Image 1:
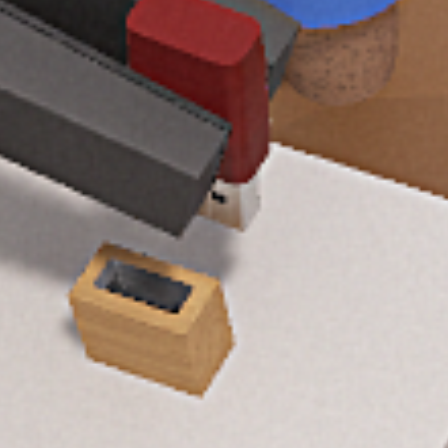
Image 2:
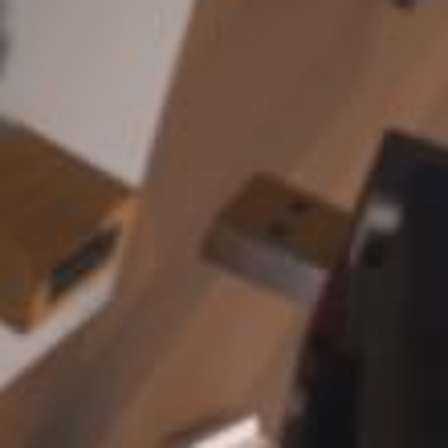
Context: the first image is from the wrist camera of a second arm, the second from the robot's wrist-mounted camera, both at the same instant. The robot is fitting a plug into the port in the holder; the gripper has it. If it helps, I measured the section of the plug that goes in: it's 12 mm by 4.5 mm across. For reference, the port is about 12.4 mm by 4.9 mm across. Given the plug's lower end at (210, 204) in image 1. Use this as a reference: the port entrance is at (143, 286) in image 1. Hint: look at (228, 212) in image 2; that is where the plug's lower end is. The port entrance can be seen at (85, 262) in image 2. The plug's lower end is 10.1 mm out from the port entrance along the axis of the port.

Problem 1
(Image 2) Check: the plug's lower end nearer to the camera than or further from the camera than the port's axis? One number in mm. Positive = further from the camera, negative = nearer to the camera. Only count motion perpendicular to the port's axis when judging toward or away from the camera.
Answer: 0.1
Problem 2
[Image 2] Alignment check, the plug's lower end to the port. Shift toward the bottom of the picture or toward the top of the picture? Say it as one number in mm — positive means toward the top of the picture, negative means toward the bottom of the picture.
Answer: -10.9
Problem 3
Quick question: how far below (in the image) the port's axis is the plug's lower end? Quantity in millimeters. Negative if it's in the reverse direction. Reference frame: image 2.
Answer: -10.9
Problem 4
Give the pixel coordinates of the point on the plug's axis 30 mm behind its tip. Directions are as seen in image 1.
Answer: (196, 53)
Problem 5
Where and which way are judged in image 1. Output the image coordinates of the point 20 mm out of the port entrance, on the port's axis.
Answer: (116, 191)
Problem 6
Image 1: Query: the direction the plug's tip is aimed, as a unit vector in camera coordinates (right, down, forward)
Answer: [-0.14, 0.60, 0.79]
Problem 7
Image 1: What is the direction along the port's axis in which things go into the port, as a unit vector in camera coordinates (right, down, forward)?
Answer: [-0.05, 0.61, 0.79]
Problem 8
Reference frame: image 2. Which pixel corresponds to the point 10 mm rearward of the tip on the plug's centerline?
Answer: (323, 256)
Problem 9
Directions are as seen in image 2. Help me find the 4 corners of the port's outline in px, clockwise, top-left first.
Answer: (52, 269), (124, 217), (114, 256), (43, 310)
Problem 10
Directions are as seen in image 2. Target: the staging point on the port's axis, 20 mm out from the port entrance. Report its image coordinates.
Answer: (261, 365)
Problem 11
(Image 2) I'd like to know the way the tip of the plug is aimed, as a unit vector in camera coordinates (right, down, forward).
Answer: [-0.91, -0.41, 0.08]
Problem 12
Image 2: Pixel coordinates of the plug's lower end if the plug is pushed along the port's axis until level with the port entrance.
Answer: (141, 164)
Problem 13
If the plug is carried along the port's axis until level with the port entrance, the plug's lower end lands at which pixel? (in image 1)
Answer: (221, 251)
